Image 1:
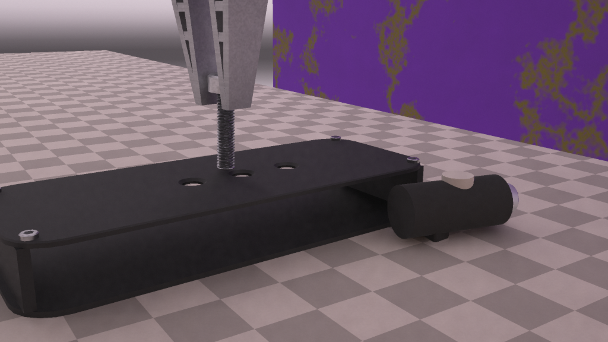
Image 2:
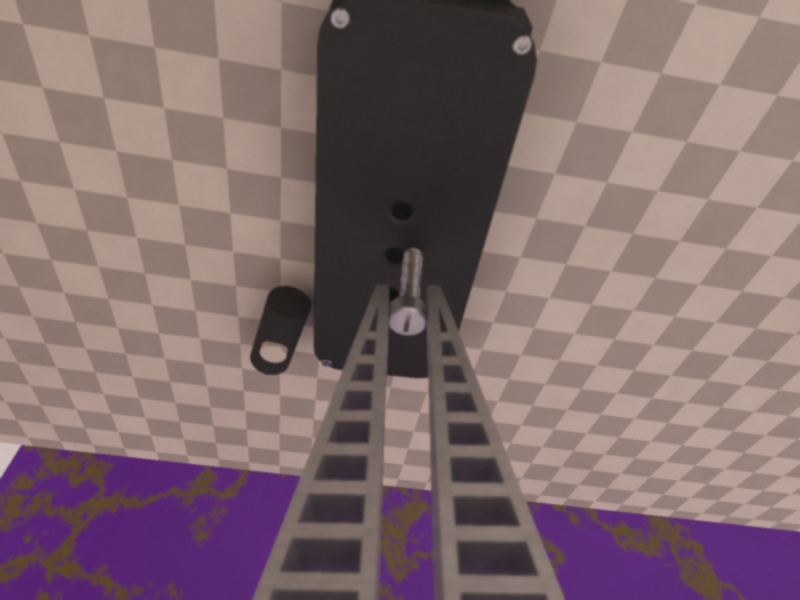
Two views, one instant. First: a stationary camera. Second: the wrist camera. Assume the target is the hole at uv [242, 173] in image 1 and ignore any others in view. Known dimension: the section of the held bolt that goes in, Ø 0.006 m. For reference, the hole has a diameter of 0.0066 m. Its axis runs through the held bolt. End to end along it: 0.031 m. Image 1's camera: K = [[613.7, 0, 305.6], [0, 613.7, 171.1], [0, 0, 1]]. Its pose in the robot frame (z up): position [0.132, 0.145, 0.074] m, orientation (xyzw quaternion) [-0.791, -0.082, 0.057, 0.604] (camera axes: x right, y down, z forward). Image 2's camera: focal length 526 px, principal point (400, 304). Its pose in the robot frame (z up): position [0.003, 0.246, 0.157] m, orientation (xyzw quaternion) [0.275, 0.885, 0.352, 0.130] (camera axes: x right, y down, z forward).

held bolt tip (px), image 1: (225, 167)
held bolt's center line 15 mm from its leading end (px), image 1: (225, 123)
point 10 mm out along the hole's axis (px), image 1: (241, 143)
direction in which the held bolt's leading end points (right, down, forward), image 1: [-0.03, 0.96, 0.29]
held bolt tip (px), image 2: (413, 255)
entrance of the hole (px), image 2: (395, 257)
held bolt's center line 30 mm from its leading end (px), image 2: (407, 320)
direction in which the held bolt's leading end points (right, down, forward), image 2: [0.07, -0.69, 0.72]
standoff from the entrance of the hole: 1 mm
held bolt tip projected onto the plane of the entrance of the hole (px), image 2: (413, 253)
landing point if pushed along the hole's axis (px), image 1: (225, 170)
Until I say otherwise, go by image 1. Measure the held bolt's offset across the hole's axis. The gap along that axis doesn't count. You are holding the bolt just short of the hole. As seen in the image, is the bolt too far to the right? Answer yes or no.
No
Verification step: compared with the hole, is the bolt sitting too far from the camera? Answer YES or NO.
YES
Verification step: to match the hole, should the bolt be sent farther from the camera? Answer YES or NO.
NO
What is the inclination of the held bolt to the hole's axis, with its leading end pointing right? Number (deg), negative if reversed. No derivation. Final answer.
-1
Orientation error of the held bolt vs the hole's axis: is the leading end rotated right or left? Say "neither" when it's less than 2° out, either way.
neither
